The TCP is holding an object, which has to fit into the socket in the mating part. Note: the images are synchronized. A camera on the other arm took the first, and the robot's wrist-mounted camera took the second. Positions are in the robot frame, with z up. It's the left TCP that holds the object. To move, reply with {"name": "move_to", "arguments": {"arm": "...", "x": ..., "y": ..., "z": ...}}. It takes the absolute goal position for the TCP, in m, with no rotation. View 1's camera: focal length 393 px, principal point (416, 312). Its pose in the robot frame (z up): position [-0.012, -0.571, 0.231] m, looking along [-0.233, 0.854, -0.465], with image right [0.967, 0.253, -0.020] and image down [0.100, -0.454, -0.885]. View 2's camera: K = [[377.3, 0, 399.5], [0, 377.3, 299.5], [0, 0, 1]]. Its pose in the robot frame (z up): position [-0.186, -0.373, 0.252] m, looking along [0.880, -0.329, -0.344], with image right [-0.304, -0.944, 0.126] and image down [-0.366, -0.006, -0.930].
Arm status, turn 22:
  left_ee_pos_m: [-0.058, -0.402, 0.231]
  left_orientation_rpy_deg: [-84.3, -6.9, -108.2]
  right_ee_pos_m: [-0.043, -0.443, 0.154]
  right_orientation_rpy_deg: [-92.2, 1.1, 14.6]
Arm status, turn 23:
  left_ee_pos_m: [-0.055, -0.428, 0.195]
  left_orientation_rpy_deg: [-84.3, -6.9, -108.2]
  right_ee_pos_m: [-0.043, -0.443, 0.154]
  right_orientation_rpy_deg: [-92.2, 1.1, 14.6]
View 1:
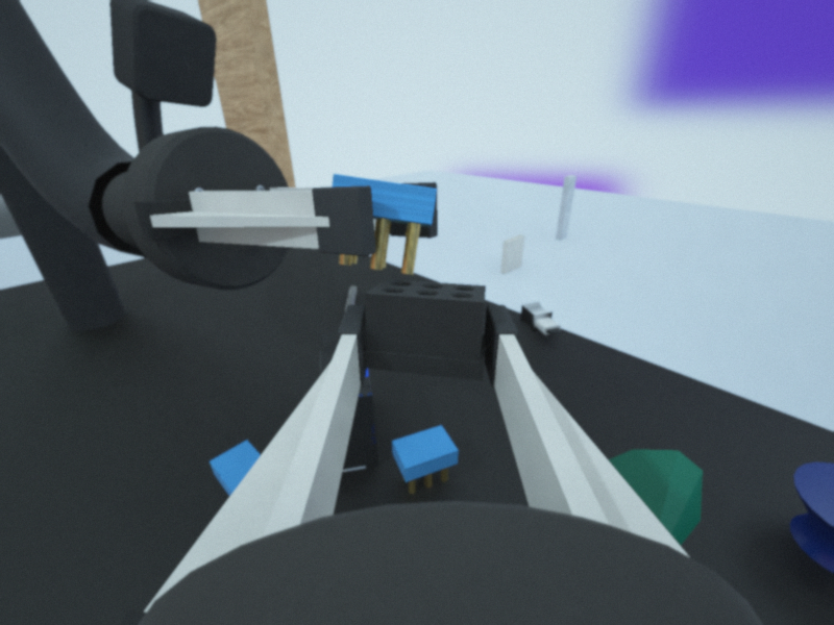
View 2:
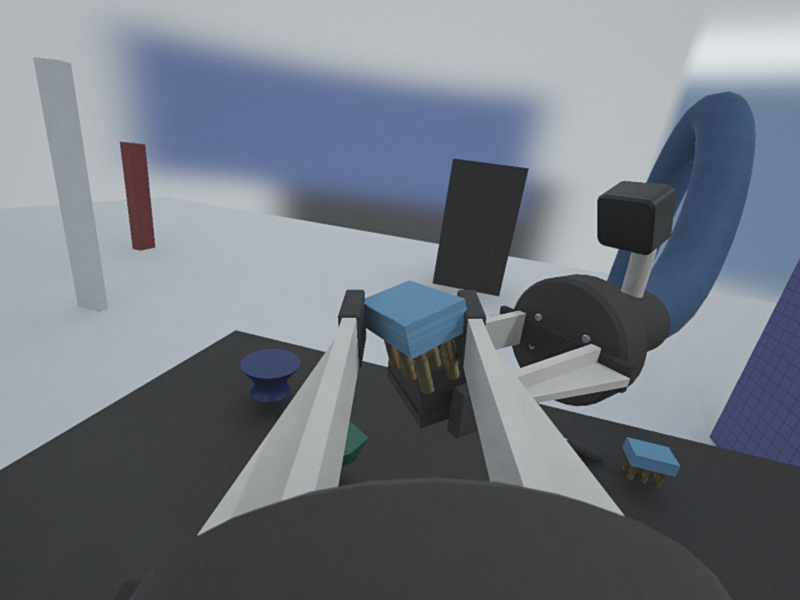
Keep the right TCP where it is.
{"name": "move_to", "arguments": {"arm": "right", "x": -0.043, "y": -0.443, "z": 0.154}}
